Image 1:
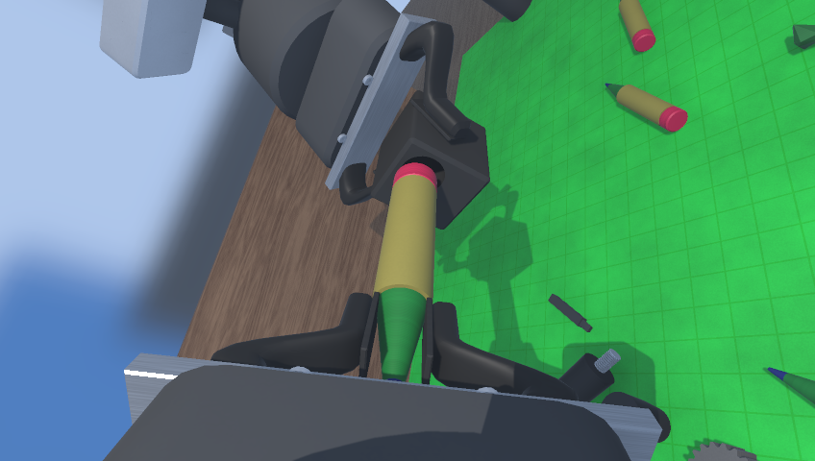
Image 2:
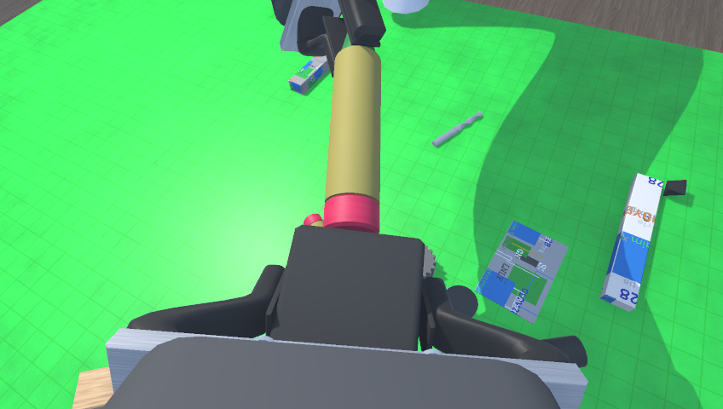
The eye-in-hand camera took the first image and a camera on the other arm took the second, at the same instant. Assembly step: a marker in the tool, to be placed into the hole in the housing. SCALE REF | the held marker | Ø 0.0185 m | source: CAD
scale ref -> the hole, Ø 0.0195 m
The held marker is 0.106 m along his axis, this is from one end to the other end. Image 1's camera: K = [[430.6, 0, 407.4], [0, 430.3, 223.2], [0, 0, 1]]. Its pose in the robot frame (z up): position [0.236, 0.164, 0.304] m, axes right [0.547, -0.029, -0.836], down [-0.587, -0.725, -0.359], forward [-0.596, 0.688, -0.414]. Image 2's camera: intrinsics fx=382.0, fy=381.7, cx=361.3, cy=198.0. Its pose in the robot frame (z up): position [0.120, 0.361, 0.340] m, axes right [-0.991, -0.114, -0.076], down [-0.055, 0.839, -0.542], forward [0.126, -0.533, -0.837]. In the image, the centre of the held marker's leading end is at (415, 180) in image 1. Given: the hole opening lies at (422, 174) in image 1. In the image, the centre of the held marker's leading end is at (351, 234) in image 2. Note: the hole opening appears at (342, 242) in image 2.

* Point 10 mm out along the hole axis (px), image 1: (421, 189)
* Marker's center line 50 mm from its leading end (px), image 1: (407, 258)
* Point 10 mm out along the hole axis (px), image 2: (347, 214)
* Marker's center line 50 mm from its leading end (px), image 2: (356, 106)
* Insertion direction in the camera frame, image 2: [-0.14, 0.89, -0.44]
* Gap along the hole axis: 2.6 mm
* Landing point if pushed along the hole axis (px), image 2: (349, 241)
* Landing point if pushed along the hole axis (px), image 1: (416, 176)

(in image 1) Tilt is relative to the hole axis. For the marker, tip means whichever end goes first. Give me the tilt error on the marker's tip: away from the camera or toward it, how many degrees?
Away from the camera, 7.1°

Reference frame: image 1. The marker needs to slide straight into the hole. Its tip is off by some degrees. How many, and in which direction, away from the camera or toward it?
7.1 degrees, away from the camera.

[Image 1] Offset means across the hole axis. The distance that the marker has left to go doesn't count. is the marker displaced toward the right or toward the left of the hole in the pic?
toward the left

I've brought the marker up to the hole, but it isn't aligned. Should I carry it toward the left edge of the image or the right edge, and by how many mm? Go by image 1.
The right edge, 2.7 mm

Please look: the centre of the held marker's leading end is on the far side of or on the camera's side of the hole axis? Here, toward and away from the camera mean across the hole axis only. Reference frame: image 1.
Far side

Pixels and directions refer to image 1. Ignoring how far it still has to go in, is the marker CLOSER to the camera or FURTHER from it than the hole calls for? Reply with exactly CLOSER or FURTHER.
FURTHER
